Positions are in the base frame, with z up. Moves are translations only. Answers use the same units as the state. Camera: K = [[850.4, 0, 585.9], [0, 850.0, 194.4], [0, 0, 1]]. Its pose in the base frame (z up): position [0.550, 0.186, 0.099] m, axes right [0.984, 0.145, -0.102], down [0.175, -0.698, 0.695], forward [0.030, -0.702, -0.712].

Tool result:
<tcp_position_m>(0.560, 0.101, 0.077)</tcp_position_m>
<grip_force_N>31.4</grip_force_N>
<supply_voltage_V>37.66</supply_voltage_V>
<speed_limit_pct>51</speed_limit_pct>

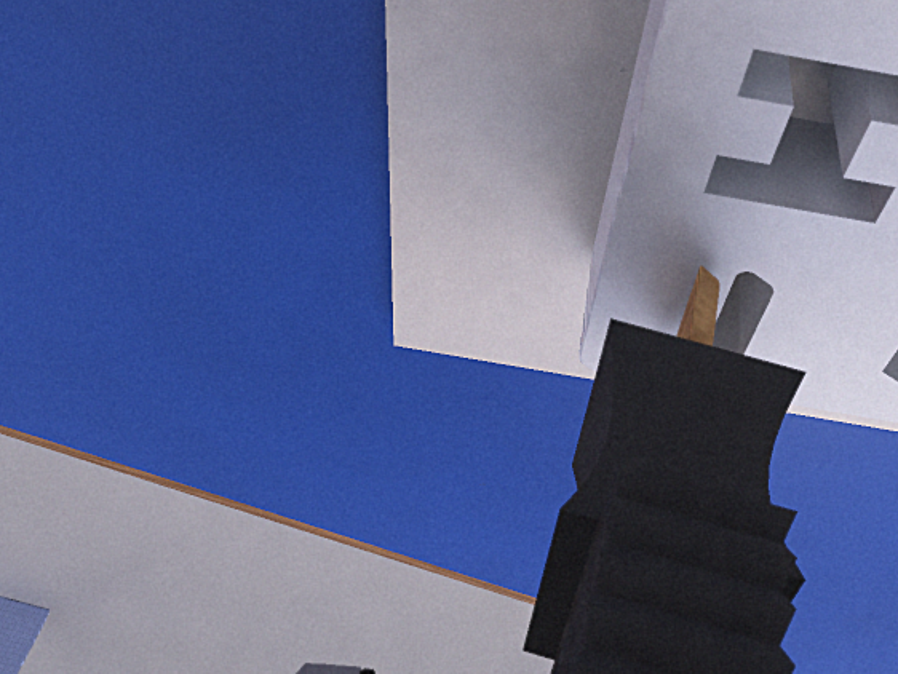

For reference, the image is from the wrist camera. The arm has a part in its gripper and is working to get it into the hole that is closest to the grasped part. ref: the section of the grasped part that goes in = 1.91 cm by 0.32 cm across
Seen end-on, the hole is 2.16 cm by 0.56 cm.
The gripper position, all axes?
(0.560, 0.101, 0.077)
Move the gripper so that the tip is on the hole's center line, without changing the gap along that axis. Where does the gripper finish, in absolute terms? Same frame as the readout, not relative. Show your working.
Now at (0.560, 0.101, 0.077)
Move by (0.007, -0.003, 0.000)
x: 0.560 + 0.007 = 0.567
y: 0.101 - 0.003 = 0.098
z: 0.077 + 0.000 = 0.077
=> (0.567, 0.098, 0.077)
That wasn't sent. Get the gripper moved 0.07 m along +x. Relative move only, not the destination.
(0.070, 0.000, 0.000)
